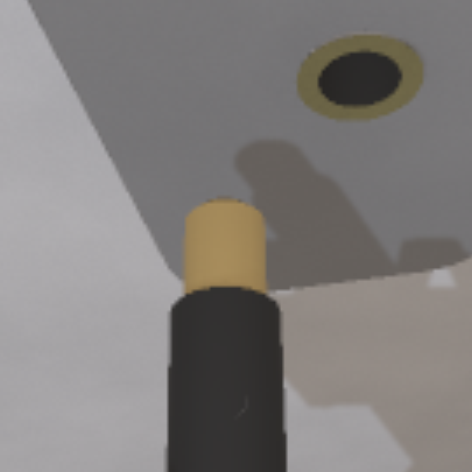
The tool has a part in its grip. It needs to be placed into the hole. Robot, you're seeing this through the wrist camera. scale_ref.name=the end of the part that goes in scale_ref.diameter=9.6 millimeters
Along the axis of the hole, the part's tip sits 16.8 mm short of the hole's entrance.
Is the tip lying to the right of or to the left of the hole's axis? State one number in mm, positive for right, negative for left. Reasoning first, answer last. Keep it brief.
Tip at [224, 214], hole at [359, 79]
Gap along the axis ≈ 16.8 mm
Pushed straight in, it lands at [223, 107]
Its miss has a component of 137.9 px left
Scale that way ≈ 7.9 px/mm
Offset = 137.9 / 7.9 = 17.5 mm
Final answer: -17.5
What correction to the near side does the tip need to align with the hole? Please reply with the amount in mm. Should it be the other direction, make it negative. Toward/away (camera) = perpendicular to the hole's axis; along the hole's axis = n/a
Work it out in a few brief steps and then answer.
Tip at [224, 214], hole at [359, 79]
Gap along the axis ≈ 16.8 mm
Pushed straight in, it lands at [223, 107]
Its miss has a component of 18.3 px to the far side
Scale that way ≈ 5.25 px/mm
Offset = 18.3 / 5.25 = 3.5 mm
Final answer: 3.5
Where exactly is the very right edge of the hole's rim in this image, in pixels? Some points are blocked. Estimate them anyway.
[401, 77]
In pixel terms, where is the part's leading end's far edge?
[226, 229]
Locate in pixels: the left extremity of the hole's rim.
[318, 82]
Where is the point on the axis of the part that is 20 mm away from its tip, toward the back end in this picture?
[225, 361]
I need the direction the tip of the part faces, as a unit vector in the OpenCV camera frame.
[-0.01, -0.85, 0.53]
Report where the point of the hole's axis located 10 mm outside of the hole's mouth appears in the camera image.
[366, 142]
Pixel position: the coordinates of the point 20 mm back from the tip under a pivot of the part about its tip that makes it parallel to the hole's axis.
[226, 361]
